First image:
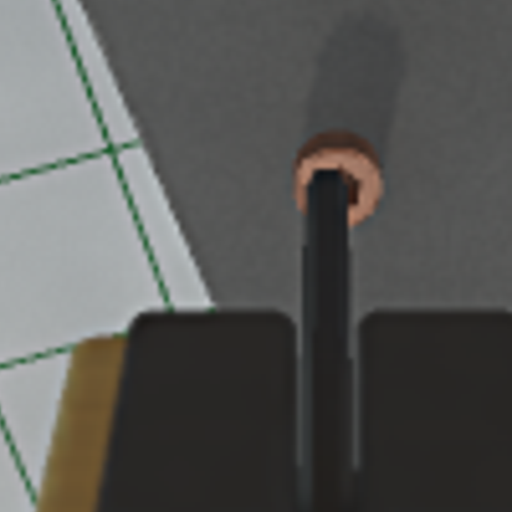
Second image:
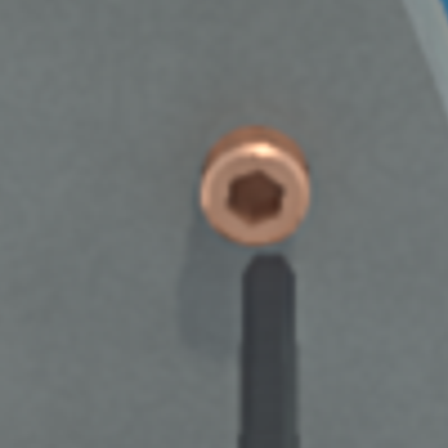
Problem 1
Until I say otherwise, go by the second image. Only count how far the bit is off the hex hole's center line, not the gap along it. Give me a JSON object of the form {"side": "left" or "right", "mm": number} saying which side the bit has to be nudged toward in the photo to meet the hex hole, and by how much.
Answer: {"side": "left", "mm": 0.9}
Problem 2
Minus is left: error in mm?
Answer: 0.9 mm
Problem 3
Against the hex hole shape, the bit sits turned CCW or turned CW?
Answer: CW
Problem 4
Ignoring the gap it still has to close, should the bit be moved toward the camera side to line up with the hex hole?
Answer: Yes
